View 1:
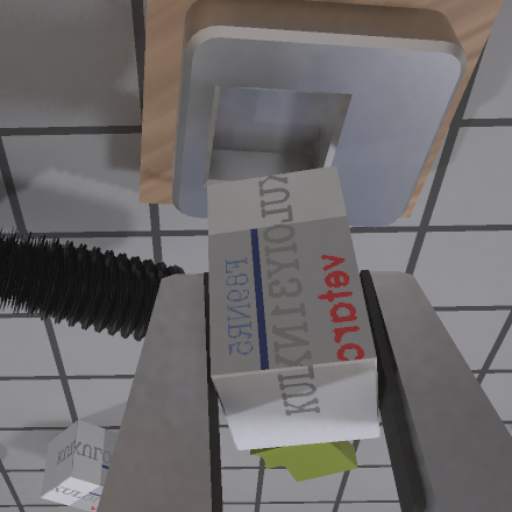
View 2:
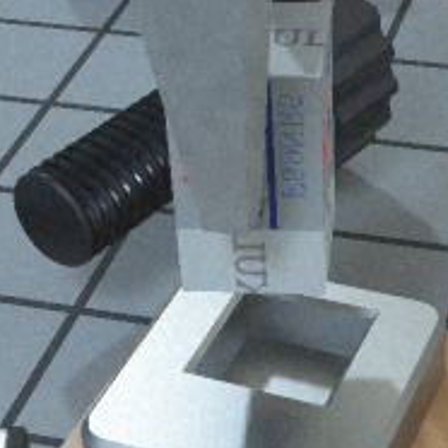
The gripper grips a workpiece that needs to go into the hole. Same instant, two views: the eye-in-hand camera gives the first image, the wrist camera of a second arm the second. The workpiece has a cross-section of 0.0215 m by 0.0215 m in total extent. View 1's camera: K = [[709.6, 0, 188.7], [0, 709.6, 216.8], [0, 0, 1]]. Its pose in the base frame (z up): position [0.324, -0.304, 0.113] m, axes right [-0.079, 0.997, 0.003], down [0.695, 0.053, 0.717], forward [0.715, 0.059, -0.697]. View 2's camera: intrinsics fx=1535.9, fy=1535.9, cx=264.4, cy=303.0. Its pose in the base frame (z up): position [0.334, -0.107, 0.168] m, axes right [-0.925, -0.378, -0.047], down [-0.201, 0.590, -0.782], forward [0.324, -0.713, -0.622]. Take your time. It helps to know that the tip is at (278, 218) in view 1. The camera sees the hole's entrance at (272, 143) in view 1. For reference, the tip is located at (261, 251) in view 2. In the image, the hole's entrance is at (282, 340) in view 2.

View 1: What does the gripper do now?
Twist the workpiece 17 degrees clockwise, as seen from its tail end. Move the workpiece 1 mm to the right and 3 mm nearer to the camera. Then push it straight in.

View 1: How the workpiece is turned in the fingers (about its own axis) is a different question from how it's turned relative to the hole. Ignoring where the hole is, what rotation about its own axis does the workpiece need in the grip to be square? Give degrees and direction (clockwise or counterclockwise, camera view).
11° clockwise

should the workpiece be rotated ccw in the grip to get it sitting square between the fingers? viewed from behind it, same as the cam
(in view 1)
no

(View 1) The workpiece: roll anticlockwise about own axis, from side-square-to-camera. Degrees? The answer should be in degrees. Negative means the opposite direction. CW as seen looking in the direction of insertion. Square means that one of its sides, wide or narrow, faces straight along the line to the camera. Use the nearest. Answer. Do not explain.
2
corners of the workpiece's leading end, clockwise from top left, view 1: (207, 183), (336, 164), (343, 249), (228, 265)
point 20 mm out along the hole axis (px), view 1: (282, 218)
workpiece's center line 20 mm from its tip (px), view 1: (289, 309)
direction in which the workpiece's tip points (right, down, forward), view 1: [0.01, -0.72, 0.70]
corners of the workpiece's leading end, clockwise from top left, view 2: (201, 210), (334, 213), (325, 296), (182, 292)
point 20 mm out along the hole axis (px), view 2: (277, 240)
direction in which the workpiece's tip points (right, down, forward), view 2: [0.04, 0.79, 0.62]
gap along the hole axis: 17 mm
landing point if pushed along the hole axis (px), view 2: (266, 337)
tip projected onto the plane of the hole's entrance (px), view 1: (270, 154)

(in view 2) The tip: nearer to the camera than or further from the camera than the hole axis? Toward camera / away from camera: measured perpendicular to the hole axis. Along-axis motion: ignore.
further

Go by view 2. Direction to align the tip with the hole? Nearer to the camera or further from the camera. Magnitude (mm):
nearer, 1 mm
